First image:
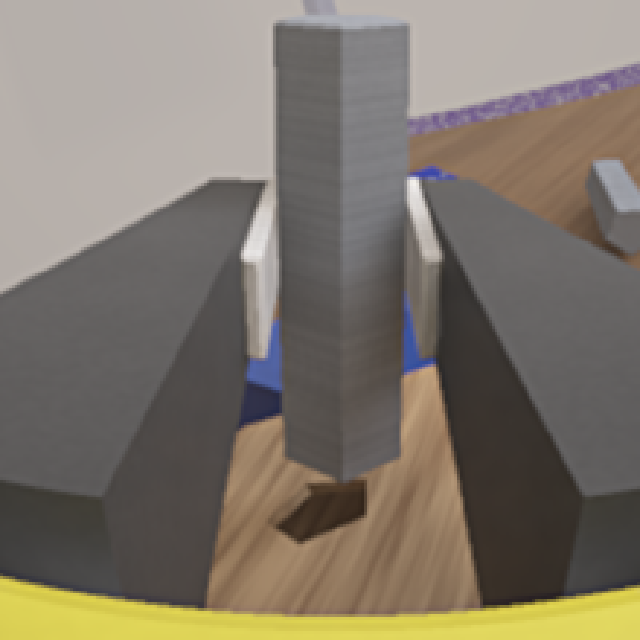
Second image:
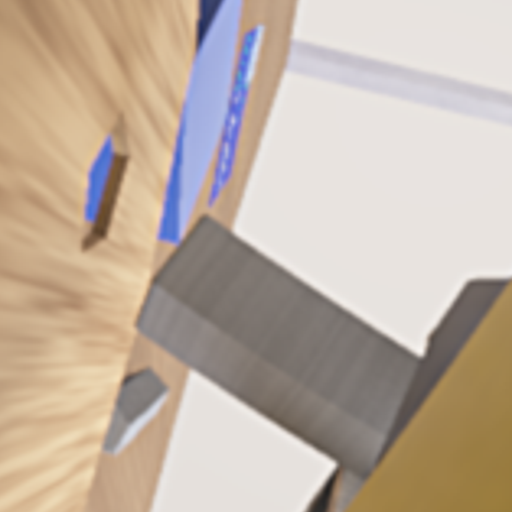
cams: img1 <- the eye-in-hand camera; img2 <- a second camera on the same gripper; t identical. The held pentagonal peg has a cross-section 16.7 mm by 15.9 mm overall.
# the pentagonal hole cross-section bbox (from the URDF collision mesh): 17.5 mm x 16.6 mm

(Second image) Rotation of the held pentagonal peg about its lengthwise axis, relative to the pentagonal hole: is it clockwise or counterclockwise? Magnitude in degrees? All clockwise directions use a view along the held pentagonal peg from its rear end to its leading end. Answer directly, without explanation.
counterclockwise, 18 degrees
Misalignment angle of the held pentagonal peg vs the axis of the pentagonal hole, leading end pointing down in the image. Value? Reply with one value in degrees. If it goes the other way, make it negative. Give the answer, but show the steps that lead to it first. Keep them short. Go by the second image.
Leading end at (173, 266)
20 mm back along its center line: (315, 363)
If it were straight, that would be at (339, 307)
The difference has a component of 59.7 px down in the image
At about 8.44 px/mm, that's 59.7 / 8.44 = 7.1 mm
Its rear end leans asin(7.1 / 20) = 21° that way, so its leading end points up in the image
=> -21
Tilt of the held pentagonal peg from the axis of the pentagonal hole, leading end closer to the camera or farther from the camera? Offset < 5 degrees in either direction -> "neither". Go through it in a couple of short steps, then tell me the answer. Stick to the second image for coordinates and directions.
If it were straight, the held pentagonal peg would be seen about 81° from end-on
It's seen about 81° from end-on
Its rear end leans 81 - 81 = 0°
=> neither
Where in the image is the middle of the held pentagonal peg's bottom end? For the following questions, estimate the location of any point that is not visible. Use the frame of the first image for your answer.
(342, 449)
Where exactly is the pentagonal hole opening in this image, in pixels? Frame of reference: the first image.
(320, 508)
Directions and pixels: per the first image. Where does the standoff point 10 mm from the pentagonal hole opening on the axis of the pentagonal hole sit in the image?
(296, 460)
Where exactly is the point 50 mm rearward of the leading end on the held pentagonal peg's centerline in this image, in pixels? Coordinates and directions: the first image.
(342, 132)
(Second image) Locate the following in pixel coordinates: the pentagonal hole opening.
(106, 185)
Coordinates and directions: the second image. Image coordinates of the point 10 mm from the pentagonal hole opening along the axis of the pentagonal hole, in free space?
(186, 206)
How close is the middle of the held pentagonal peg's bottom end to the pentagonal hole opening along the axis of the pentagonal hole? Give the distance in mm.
9.9 mm
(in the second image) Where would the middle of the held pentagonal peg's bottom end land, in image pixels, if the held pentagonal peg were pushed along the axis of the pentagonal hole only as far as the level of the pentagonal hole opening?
(93, 245)
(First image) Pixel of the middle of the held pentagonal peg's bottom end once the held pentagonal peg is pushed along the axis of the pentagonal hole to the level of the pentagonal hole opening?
(365, 498)
